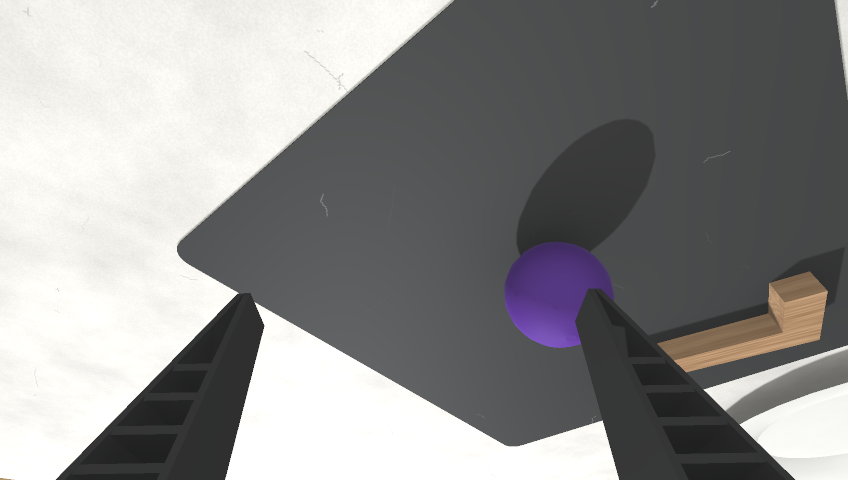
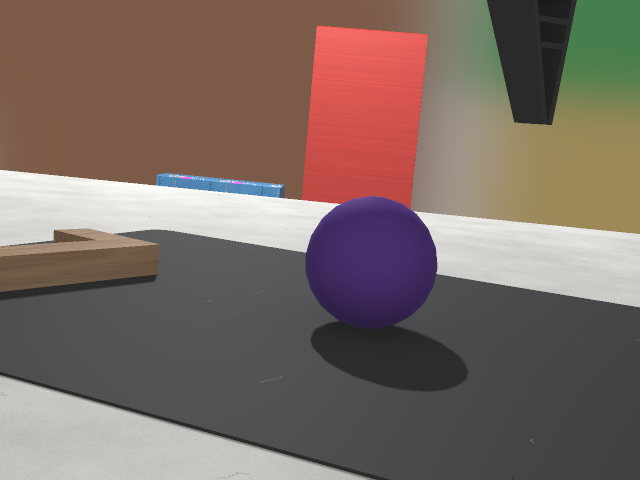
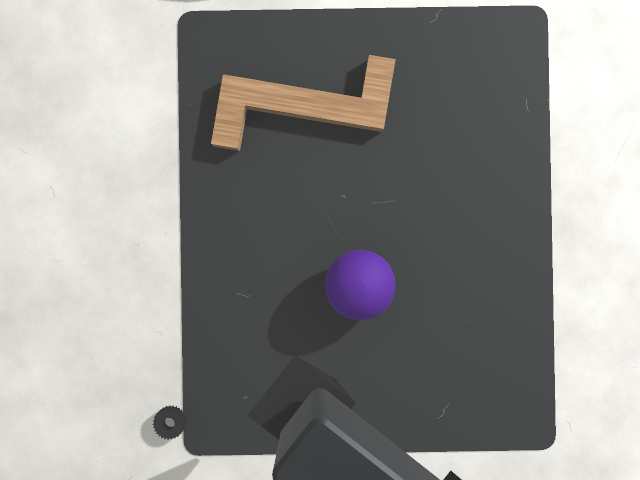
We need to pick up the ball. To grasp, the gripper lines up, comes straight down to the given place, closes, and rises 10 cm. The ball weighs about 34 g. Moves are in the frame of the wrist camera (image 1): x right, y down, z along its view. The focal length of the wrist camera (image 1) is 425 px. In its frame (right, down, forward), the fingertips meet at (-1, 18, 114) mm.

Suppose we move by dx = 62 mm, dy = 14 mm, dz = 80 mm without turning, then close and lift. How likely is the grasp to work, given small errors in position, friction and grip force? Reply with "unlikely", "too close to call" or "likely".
likely

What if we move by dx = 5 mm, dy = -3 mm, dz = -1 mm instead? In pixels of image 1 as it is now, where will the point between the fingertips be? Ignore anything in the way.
(439, 296)

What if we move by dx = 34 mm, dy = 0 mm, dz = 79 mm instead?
(497, 280)

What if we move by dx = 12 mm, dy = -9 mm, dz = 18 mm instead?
(458, 269)

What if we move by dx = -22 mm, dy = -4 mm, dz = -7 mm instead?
(332, 296)
